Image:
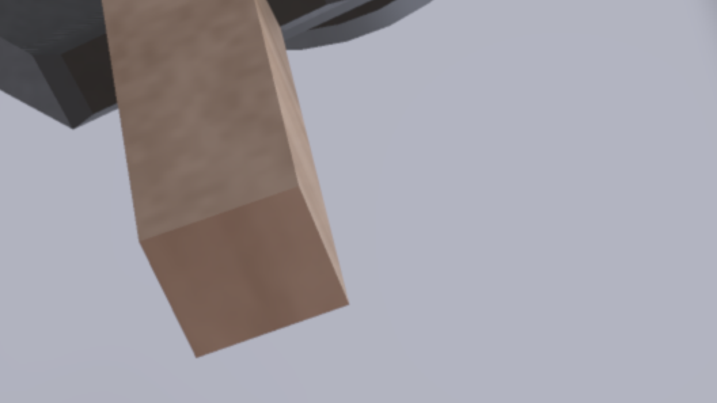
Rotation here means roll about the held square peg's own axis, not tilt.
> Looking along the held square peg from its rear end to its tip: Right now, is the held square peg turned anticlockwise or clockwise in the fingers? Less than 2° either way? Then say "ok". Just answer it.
Anticlockwise
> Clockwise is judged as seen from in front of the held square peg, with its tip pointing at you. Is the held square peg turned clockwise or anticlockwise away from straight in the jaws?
Clockwise
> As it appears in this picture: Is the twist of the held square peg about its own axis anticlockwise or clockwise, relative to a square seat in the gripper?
Clockwise
